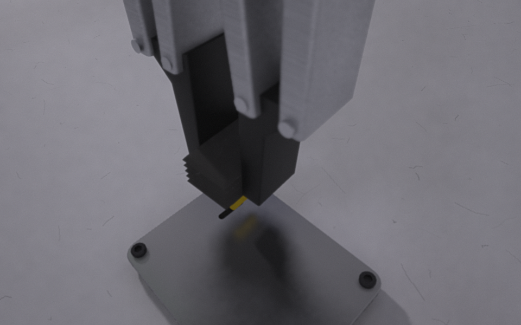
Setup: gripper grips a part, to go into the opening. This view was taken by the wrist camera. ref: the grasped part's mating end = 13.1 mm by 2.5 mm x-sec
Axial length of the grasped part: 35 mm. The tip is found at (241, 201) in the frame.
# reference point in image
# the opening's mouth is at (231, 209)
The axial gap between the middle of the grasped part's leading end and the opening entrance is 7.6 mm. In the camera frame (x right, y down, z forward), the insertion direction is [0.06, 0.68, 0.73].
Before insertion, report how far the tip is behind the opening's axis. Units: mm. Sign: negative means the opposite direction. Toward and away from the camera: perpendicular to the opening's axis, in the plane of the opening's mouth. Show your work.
Tip at (241, 201), opening at (231, 209)
Gap along the axis ≈ 7.6 mm
Pushed straight in, it lands at (243, 211)
Its miss has a component of 4.4 px toward the viewer
Scale that way ≈ 1.79 px/mm
Offset = 4.4 / 1.79 = 2.5 mm
Answer: -2.5

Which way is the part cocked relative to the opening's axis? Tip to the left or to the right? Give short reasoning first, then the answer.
Tip at (241, 201)
30 mm back along its center line: (238, 152)
If it were straight, that would be at (233, 152)
The difference has a component of 4.5 px to the right
At about 2.67 px/mm, that's 4.5 / 2.67 = 1.7 mm
Its back end leans asin(1.7 / 30) = 3° that way, so its tip points to the left
Answer: left

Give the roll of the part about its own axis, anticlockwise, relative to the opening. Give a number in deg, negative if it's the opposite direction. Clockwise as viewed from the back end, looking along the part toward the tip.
5
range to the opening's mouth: 16.8 cm
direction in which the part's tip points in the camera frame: [0.00, 0.68, 0.73]
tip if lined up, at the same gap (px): (229, 198)
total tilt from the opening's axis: 3°
